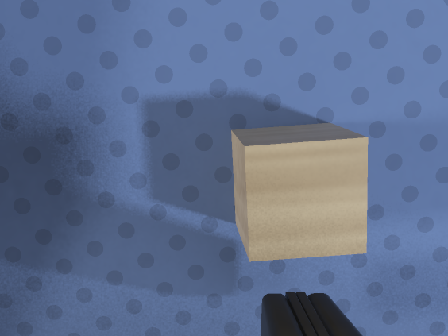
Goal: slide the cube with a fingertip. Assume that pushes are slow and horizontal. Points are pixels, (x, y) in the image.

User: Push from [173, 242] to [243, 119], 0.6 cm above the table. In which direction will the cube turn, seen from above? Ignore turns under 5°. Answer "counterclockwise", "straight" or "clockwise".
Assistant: clockwise
